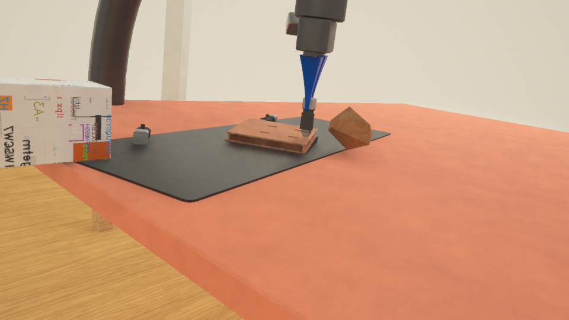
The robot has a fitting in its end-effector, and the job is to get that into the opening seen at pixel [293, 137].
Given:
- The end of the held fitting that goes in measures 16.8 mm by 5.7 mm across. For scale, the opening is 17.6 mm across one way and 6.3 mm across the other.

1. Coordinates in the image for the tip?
(305,136)

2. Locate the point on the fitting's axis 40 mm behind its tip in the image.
(308,112)

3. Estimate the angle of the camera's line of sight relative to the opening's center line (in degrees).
75.6 degrees

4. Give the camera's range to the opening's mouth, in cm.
64.6 cm

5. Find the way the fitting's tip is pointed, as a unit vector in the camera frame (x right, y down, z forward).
[-0.11, 0.95, 0.30]

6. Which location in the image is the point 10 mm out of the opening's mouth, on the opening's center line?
(293,130)

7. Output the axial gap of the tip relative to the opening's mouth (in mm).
2 mm

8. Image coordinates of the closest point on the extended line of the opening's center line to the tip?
(293,136)

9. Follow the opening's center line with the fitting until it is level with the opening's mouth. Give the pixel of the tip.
(304,137)

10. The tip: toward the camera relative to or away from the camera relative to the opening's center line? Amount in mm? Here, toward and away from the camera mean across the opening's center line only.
Can't tell exactly from this view: somewhere between 8 mm toward and 19 mm away. A closer look or another angle would help.

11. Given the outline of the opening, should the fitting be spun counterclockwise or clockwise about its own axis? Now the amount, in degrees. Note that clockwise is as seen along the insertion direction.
Unclear from this view: somewhere between 2.0 degrees clockwise and 42.0 degrees counterclockwise. I'd look again from closer, or from another side.
